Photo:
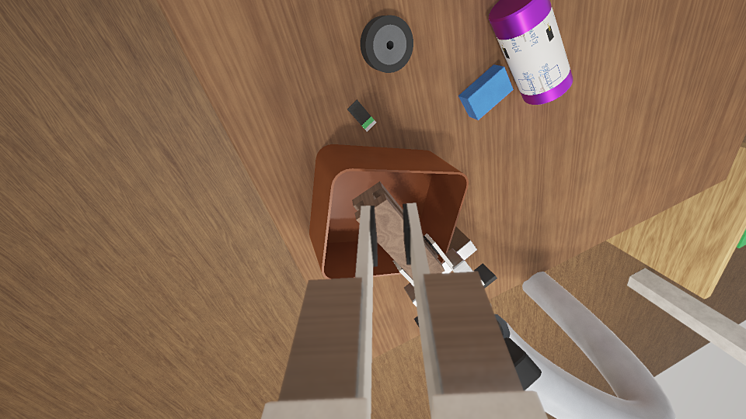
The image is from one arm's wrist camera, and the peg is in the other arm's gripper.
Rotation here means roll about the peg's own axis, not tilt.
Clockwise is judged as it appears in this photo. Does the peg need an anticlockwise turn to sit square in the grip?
yes
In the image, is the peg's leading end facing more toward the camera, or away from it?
toward
